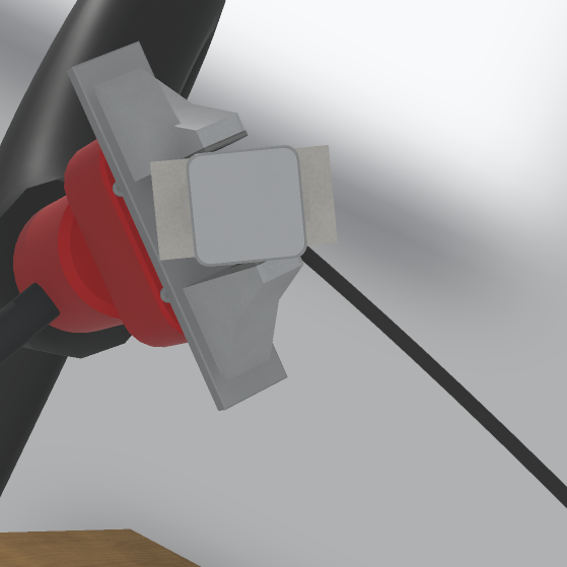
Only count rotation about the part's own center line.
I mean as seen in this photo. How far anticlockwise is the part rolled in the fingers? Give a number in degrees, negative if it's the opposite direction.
-18

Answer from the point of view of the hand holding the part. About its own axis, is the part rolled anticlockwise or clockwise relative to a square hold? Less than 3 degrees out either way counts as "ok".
Anticlockwise
